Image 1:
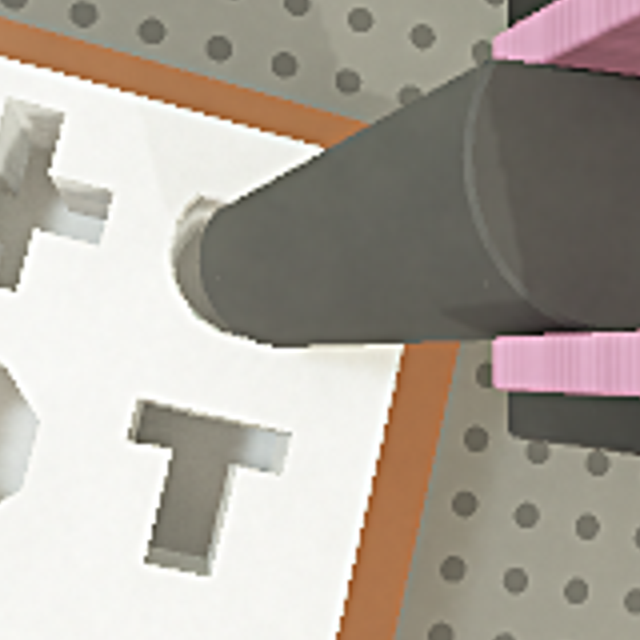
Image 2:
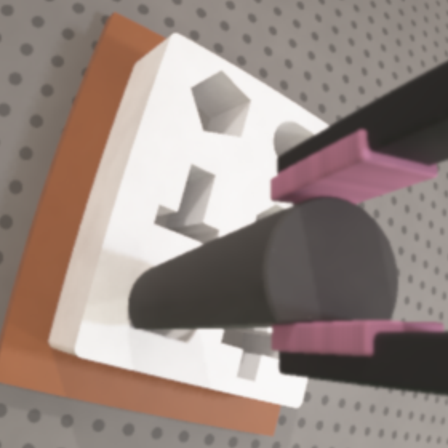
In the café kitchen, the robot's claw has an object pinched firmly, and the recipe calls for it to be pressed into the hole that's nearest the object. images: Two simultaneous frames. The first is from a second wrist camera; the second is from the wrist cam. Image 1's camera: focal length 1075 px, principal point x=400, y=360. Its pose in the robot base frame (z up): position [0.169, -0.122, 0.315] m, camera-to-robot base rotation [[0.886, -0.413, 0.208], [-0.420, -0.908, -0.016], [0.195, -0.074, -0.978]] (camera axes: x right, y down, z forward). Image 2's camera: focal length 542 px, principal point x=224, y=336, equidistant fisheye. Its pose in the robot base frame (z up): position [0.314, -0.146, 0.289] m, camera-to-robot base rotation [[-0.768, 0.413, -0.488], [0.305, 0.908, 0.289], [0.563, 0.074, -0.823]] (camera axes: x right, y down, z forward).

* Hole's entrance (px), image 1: x=254, y=257
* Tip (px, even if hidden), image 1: x=282, y=263
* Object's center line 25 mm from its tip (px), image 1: x=316, y=253
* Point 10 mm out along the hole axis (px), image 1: x=257, y=250
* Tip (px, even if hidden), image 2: x=168, y=305
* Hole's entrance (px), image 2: x=165, y=312
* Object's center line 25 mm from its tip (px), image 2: x=186, y=302
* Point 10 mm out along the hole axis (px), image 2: x=175, y=313
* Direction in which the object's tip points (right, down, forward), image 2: [-0.39, 0.00, 0.92]
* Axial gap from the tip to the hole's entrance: 13 mm
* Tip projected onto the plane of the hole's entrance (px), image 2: x=155, y=305
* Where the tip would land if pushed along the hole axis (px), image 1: x=277, y=272
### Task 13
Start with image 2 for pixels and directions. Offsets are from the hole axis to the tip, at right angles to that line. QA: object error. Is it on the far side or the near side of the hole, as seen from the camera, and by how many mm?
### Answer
Near side, 6 mm
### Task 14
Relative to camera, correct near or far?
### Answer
Far
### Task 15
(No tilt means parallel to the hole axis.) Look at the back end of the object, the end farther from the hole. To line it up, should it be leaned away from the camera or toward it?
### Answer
Away
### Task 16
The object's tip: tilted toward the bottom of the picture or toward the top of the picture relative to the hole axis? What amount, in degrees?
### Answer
4 deg down
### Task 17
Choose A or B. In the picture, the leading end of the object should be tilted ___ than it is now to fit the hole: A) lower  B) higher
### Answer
B
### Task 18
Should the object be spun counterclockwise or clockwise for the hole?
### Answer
Clockwise
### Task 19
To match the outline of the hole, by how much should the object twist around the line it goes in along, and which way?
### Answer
Clockwise, 14°.
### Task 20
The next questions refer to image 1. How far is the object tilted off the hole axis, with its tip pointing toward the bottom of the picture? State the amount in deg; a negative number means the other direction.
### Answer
-4
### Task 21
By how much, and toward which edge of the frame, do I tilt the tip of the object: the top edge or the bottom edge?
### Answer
4° toward the bottom edge
